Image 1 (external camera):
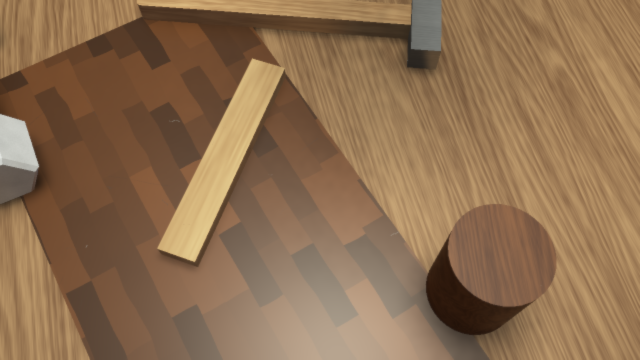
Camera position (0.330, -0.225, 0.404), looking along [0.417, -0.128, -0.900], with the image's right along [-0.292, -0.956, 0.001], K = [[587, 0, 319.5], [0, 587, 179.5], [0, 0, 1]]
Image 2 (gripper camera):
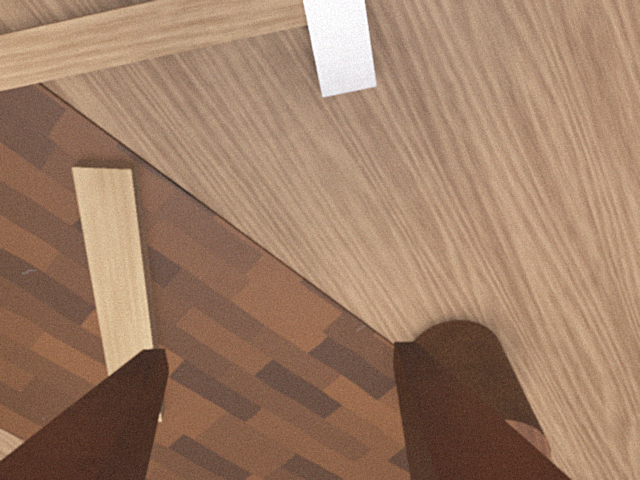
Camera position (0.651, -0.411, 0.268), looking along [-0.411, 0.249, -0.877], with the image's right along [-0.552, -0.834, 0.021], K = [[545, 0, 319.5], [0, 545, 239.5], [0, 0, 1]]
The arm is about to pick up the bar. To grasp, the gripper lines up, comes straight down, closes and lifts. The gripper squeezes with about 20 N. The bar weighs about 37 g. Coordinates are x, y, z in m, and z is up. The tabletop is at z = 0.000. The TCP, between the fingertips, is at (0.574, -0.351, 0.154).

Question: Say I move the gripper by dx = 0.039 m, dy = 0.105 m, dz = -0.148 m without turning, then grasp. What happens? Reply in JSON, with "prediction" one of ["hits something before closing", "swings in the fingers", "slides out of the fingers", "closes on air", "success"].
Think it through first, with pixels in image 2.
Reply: Open fingertips: (29, 209) and (145, 206)
Their height above the table: 0.006 m
Way in: clear.
The fingers overlap it by 0.006 m from their tips.
Width at the pads: 0.029 m
Once gripped, the pads press on it head-on.
Weight: about 37 g
Center of mass: (125, 305), 0.063 m horizontally from the middle of where it's gripped
The pads can hold that.
Answer: {"prediction": "success"}
